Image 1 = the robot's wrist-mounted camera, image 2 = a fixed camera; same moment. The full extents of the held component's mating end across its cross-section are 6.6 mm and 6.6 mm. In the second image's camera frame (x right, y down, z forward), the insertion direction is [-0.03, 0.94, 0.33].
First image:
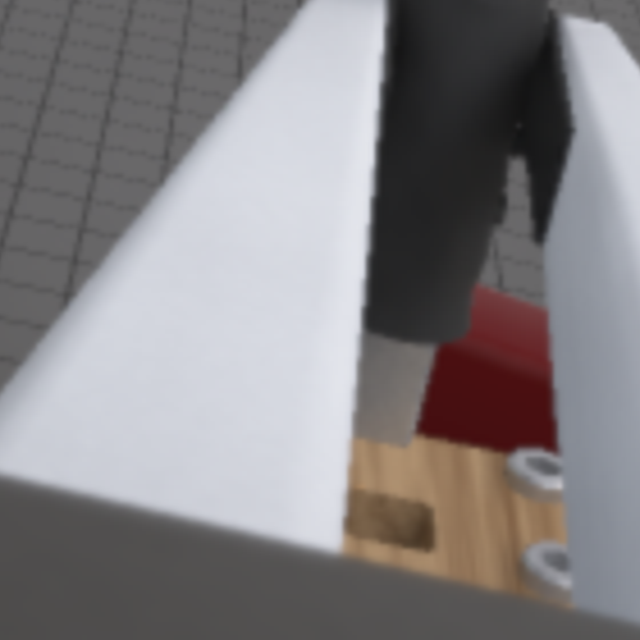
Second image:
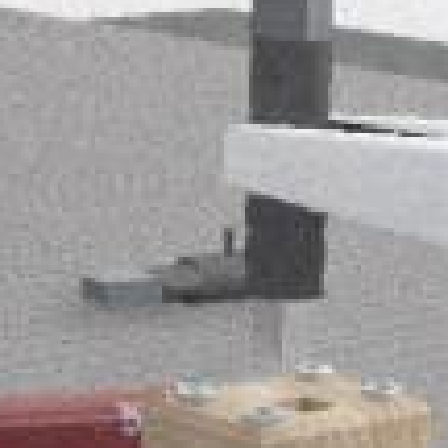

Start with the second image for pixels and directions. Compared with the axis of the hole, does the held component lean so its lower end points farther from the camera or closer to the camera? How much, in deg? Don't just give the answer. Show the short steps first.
If it were straight, the held component would be seen about 77° from end-on
It's seen about 78° from end-on
Its tail end leans 78 - 77 = 1° farther from the camera, so its lower end points closer to the camera
So: closer, 1°
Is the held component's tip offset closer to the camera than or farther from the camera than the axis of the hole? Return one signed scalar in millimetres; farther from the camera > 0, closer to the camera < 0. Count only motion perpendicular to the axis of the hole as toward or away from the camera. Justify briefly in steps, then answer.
The second image: lower end at (281, 359), hole at (302, 403)
The first image: lower end at (367, 422), hole at (388, 518)
Let g be the gap along the axis, d the offset away from the second image's camera, and s the offset to the right in the second image
s ≈ -3.7 mm
In the second image it looks 6.4 mm out along the axis: 0.97 g + 0.24 d = 6.4
In the first image it looks -3.5 mm across the axis (right is positive): 0.6 d + 0.8 s = -3.5
Solving: g = 6.8 mm, d = -0.9 mm
So: -0.9
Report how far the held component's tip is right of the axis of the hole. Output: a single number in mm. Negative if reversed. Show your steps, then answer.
Lower end at (281, 359), hole at (302, 403)
Gap along the axis ≈ 6.8 mm
Pushed straight in, it lands at (278, 403)
Its miss has a component of 24.7 px left
Scale that way ≈ 6.68 px/mm
Offset = 24.7 / 6.68 = 3.7 mm
So: -3.7
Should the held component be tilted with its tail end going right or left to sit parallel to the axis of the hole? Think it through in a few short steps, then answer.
Lower end at (281, 359)
50 mm back along its center line: (291, 20)
If it were straight, that would be at (305, 22)
The difference has a component of 14.5 px left
At about 6.96 px/mm, that's 14.5 / 6.96 = 2.1 mm
Its tail end leans asin(2.1 / 50) = 2° that way, so its lower end points right
So: right
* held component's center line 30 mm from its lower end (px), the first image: (456, 68)
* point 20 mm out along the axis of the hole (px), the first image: (449, 295)
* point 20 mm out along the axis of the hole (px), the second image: (312, 273)
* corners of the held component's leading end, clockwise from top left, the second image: (249, 359), (280, 353), (312, 360), (281, 366)
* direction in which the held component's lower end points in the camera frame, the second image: [0.01, 0.96, 0.30]
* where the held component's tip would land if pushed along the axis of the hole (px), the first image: (348, 496)
